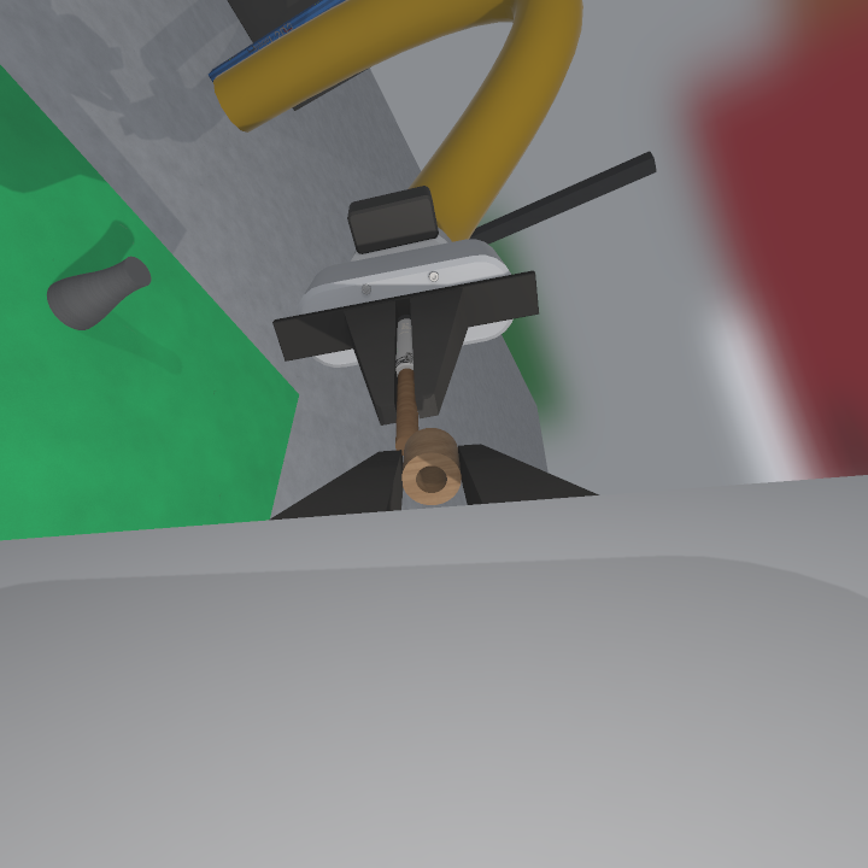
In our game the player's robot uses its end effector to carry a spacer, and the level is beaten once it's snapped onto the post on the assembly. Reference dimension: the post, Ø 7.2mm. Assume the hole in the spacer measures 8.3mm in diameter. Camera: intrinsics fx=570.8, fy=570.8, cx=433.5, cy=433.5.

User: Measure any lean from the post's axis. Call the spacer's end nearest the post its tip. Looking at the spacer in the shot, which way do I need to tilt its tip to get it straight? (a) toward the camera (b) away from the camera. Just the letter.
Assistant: a
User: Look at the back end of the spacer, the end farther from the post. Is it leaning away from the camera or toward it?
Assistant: Toward it
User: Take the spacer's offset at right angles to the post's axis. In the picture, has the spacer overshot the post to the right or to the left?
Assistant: It has overshot to the right.
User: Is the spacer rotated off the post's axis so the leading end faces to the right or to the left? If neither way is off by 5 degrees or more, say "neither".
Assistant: neither
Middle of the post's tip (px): (407,446)
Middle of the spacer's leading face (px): (431,452)
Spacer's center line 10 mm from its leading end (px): (431,468)
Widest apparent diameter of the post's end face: 24 px
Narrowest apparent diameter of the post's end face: 21 px
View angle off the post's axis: 29 degrees
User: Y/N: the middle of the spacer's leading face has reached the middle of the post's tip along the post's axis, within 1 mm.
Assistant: No
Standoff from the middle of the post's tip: 0.47 cm
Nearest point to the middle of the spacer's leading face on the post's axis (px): (407,453)
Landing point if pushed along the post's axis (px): (430,444)
